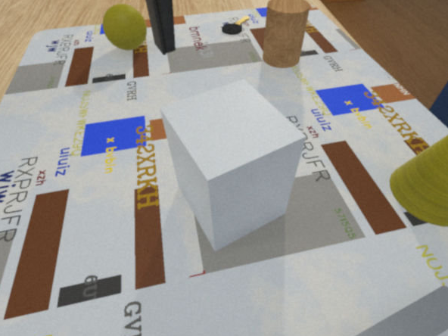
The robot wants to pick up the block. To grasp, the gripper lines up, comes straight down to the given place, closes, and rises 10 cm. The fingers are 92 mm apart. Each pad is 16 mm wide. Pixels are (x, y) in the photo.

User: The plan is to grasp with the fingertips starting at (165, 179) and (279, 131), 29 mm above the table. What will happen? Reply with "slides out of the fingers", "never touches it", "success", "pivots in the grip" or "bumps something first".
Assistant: success
